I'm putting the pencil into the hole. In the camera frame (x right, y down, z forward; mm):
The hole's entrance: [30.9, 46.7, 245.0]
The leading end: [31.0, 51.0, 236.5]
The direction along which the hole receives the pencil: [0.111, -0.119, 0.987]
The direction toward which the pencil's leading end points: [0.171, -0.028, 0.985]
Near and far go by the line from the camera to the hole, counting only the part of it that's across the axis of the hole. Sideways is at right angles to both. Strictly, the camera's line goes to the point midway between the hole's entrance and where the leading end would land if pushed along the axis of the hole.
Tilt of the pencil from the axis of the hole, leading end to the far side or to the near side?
far side
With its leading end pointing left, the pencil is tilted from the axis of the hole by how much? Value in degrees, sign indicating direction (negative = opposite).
-3
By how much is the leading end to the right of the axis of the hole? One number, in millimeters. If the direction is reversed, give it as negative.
0.9
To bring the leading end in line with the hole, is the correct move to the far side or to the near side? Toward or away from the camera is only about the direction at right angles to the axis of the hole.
near side
